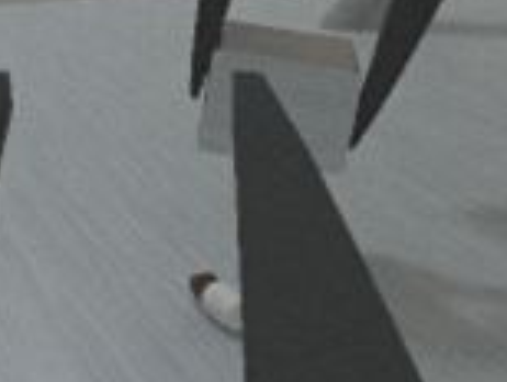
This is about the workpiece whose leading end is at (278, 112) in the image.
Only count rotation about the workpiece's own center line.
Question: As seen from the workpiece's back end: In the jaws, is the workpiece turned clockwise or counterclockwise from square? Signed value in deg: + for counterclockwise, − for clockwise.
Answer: -10
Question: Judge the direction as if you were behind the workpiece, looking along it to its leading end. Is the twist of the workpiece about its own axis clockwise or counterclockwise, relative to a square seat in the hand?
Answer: Clockwise
